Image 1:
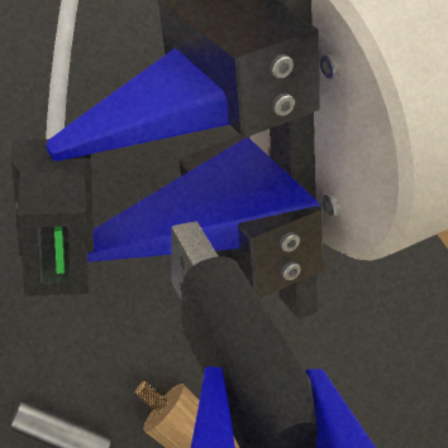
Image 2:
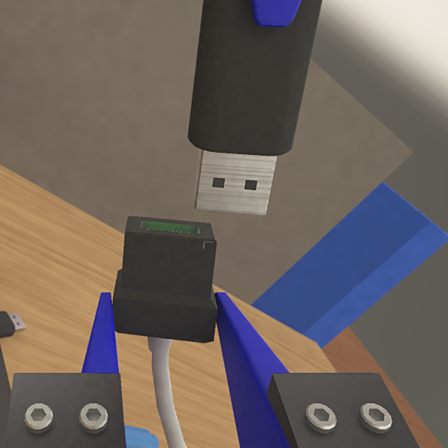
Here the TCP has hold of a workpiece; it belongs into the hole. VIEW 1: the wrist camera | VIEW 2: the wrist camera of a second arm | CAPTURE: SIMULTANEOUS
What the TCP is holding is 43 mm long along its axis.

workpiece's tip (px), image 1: (183, 252)
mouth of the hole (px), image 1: (54, 255)
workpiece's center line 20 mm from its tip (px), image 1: (228, 332)
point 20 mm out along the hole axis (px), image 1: (54, 332)
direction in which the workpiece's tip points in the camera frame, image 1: [-0.29, -0.51, 0.81]
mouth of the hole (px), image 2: (170, 227)
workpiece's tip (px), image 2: (228, 207)
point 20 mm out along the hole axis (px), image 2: (178, 137)
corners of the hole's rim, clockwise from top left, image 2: (141, 220), (198, 225), (200, 233), (140, 228)
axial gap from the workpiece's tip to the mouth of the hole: 12 mm
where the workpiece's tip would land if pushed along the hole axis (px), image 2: (220, 269)
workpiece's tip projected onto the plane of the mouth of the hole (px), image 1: (175, 210)

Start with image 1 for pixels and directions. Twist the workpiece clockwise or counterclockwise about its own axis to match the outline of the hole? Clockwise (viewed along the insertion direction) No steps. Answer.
clockwise

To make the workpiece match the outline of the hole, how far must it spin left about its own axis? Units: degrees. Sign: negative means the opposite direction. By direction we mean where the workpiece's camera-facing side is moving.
-2

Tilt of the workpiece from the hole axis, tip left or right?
left

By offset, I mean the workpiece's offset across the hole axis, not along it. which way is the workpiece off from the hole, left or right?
right

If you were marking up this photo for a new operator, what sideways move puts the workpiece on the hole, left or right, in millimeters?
Left, 22 mm

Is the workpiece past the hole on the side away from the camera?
No

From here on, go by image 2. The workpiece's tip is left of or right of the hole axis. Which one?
right

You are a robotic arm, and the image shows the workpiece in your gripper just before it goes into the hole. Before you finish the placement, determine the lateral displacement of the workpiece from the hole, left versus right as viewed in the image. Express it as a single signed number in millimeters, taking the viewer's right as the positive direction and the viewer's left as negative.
+11 mm

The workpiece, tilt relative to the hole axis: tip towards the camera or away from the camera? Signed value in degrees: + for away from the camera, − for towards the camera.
12
